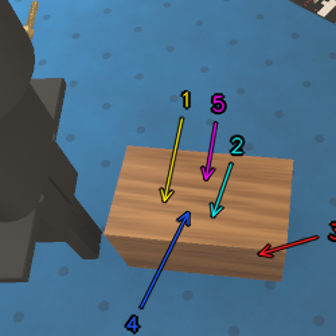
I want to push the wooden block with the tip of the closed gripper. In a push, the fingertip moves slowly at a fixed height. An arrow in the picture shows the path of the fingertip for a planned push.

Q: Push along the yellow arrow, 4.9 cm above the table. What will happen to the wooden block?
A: It slides, and turns counterclockwise by about 35° (seen from above).

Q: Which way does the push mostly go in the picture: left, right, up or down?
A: down

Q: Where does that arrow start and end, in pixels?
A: From [182, 118] to [164, 200]
